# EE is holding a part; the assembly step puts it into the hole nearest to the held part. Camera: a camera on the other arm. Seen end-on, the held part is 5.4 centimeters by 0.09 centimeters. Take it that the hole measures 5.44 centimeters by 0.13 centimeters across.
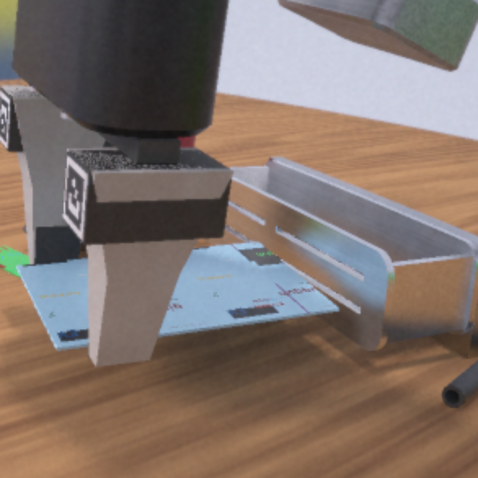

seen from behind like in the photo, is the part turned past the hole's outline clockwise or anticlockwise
clockwise
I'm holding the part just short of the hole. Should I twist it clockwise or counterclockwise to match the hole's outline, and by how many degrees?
Counterclockwise, 6 degrees.
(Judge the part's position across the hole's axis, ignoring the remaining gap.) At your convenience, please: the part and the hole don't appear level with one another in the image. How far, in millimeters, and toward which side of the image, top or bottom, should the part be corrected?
Toward the bottom, 3.3 mm
